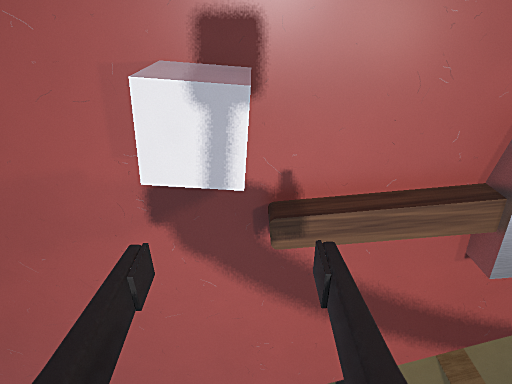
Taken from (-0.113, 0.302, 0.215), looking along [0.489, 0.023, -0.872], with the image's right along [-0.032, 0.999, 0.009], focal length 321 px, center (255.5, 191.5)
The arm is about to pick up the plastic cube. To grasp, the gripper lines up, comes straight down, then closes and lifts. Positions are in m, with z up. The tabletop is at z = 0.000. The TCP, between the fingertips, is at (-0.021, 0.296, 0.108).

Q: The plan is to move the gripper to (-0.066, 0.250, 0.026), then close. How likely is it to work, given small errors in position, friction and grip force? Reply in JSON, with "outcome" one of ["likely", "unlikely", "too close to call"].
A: {"outcome": "unlikely"}
